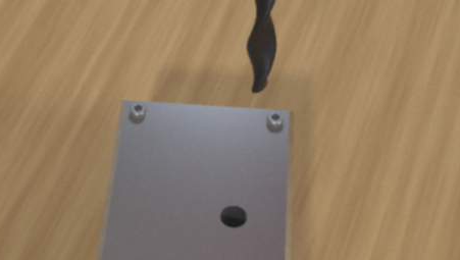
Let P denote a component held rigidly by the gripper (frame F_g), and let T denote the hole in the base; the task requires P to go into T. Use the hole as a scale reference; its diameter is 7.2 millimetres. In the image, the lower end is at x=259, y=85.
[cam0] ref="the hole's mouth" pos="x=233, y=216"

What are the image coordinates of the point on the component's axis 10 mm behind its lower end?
x=261, y=46
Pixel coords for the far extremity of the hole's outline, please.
x=234, y=205
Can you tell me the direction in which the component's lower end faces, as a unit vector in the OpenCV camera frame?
[0.07, 0.72, 0.69]
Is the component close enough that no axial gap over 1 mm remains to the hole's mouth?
No
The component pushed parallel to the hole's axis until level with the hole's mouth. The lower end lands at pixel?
x=242, y=225
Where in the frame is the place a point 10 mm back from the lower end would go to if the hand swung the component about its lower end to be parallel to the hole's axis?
x=263, y=52
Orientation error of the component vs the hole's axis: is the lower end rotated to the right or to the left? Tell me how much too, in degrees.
3.4 degrees right
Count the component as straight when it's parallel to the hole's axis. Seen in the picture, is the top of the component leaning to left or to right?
left
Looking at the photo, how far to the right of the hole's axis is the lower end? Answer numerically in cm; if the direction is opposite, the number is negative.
0.27
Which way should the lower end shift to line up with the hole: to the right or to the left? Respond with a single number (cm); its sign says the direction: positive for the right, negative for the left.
-0.27
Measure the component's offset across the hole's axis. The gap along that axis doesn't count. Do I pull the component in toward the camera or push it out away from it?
Push it out away from the camera, 2.4 mm.
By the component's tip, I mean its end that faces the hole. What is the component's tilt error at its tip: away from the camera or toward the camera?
The tip is off by 11.7° toward the camera.
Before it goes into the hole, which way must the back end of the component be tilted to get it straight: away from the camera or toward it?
The back end must be tilted 11.7° toward the camera.
